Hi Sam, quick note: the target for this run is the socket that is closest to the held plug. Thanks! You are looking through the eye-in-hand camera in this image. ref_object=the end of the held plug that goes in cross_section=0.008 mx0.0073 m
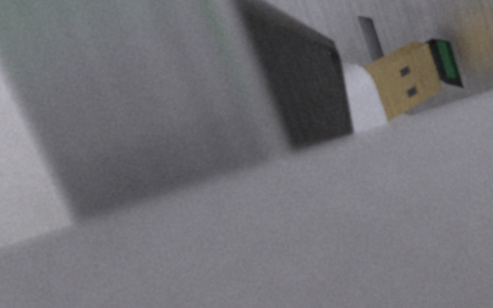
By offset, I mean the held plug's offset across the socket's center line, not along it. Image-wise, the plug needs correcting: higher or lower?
Lower
